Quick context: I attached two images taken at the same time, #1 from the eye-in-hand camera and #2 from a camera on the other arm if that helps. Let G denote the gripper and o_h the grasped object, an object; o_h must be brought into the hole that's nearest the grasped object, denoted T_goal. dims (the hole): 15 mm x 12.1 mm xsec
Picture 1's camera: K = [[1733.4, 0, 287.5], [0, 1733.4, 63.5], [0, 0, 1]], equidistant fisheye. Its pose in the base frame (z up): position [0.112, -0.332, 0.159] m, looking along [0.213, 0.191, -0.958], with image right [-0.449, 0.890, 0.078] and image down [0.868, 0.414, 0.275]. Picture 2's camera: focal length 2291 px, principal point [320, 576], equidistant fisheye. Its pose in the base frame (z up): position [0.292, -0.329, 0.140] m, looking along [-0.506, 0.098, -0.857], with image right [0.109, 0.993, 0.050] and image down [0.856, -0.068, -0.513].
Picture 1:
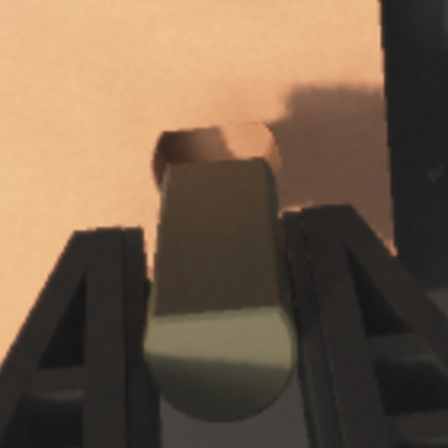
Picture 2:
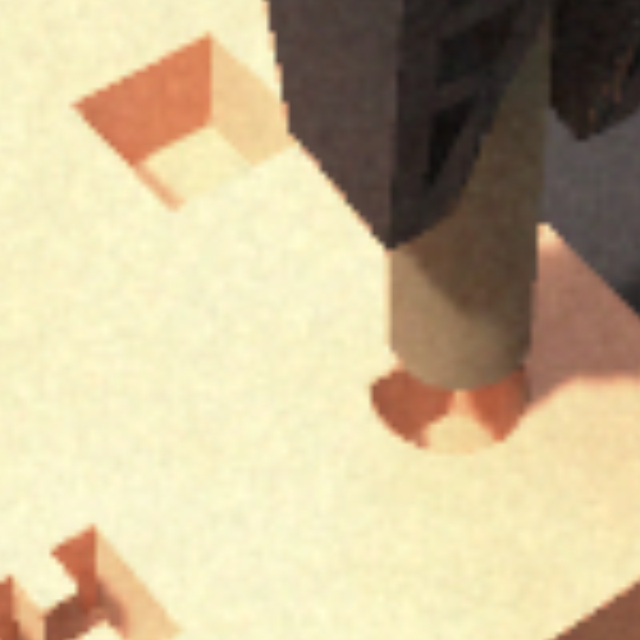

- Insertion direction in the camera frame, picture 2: [-0.05, 0.51, 0.86]
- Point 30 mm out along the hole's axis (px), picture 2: [483, 176]
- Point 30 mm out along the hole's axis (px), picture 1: [228, 262]
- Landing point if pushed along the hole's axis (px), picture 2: [450, 388]

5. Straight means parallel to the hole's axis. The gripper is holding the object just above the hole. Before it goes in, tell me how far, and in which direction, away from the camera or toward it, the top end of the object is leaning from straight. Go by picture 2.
2 degrees, away from the camera
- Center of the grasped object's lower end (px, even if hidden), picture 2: [459, 337]
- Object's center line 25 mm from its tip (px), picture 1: [219, 258]
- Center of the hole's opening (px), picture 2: [449, 386]
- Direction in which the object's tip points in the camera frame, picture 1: [-0.04, -0.20, 0.98]

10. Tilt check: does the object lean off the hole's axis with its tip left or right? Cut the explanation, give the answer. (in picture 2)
Right

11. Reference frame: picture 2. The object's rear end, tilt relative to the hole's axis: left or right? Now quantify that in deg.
5° left
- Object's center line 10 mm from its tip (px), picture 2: [462, 264]
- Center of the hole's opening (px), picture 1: [216, 164]
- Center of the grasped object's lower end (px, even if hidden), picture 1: [219, 191]
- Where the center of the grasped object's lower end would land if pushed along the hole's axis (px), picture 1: [216, 167]

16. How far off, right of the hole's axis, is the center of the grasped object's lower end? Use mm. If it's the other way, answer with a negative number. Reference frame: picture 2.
0.2
